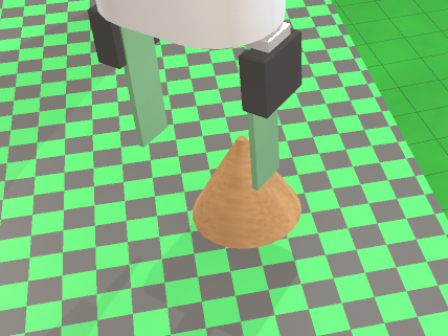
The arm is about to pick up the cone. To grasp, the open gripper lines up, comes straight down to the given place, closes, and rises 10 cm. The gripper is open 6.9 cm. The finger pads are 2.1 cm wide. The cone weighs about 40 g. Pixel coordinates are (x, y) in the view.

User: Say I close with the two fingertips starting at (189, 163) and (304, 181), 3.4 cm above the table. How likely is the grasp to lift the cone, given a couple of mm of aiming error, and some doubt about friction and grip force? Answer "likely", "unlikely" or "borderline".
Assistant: borderline
